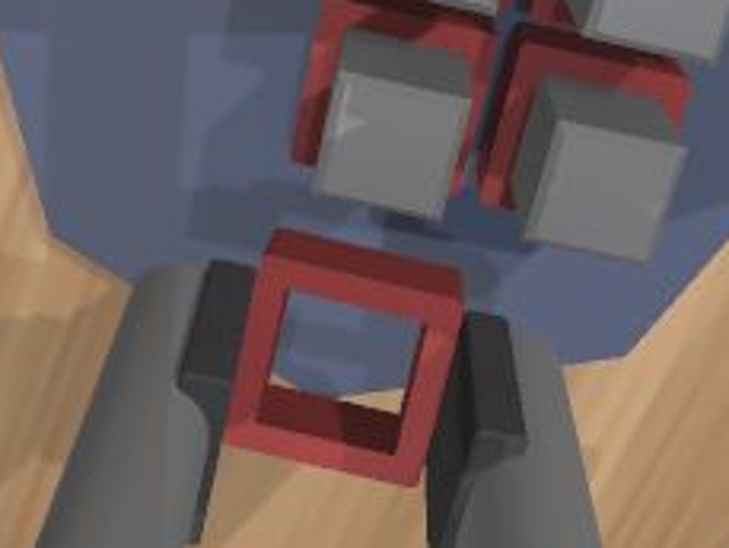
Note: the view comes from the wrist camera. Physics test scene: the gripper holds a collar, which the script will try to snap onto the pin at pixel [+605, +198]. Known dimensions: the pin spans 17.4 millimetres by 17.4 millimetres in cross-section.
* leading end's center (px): (348, 337)
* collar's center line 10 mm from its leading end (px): (342, 365)
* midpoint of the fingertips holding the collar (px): (343, 361)
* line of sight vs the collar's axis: 21°
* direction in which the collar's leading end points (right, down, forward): [0.04, -0.21, 0.98]
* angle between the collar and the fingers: 11°
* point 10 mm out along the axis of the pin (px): (617, 229)
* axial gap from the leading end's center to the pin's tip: 3.5 mm
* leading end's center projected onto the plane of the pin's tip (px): (349, 324)
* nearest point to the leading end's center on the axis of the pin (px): (609, 209)
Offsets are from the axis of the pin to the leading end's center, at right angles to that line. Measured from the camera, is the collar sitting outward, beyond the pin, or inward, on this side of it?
Outward
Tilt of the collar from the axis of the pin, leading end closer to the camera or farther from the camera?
farther
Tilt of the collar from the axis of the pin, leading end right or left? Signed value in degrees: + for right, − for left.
1
